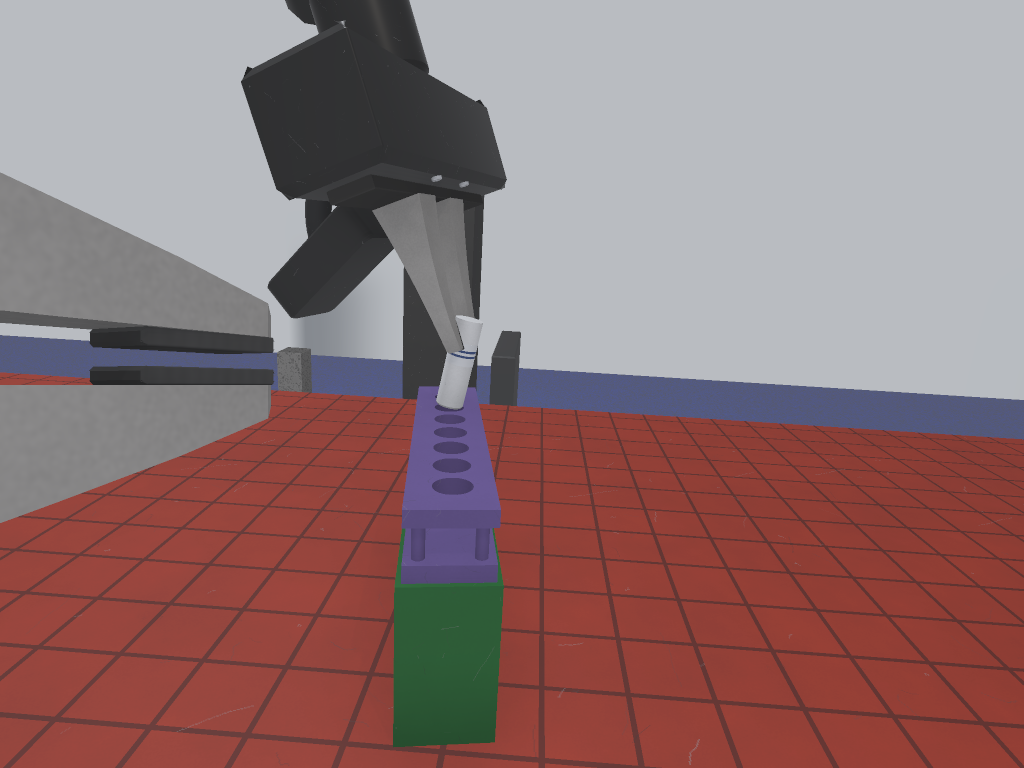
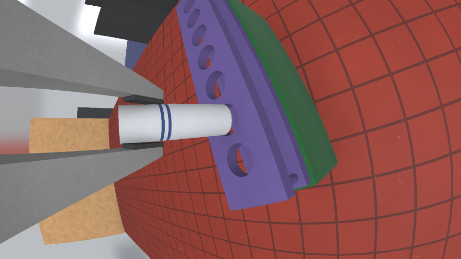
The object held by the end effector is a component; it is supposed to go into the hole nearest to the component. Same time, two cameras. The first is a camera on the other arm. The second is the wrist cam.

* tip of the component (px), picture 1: (449, 404)
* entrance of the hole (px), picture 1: (449, 407)
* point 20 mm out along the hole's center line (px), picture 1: (450, 371)
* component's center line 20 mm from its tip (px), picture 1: (457, 369)
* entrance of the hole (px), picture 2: (226, 119)
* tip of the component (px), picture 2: (224, 119)
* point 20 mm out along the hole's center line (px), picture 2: (191, 118)
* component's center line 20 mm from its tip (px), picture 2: (184, 121)
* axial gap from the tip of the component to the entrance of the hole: 1 mm
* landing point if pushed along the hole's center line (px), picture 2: (226, 119)
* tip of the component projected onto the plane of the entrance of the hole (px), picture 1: (449, 407)
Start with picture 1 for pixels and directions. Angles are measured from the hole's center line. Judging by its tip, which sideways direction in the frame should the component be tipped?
Right
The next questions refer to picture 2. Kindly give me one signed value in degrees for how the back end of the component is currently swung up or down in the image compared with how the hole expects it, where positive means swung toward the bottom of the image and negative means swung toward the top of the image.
+4.2°
